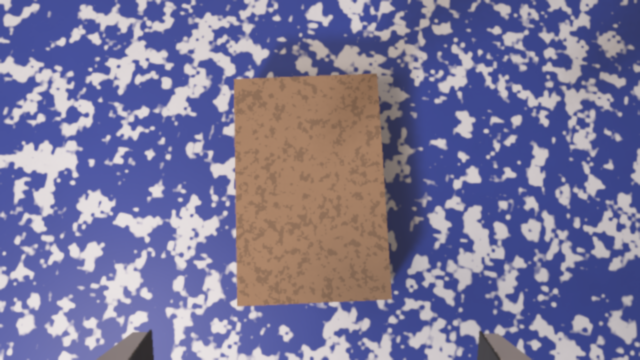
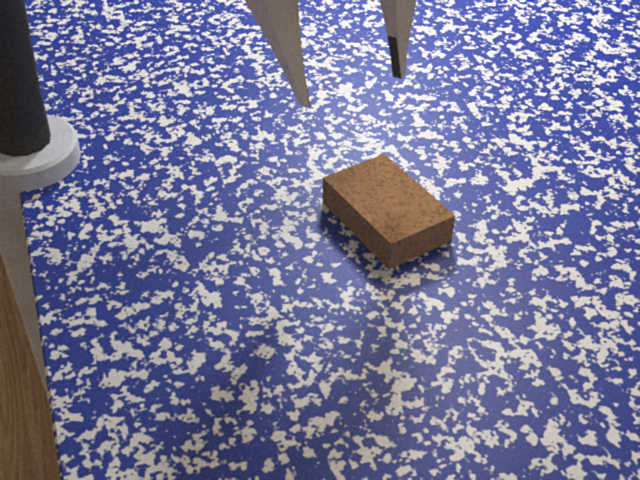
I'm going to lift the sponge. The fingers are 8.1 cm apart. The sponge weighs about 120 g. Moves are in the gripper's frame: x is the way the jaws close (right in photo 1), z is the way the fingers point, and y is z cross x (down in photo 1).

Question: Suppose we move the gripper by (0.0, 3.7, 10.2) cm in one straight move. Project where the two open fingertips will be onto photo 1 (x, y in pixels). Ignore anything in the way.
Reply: (231, 305) and (400, 306)

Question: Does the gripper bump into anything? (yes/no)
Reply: yes

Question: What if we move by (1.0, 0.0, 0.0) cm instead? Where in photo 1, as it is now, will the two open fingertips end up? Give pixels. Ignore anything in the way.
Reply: (191, 350) and (515, 352)

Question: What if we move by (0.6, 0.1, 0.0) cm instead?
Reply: (179, 353) and (503, 354)
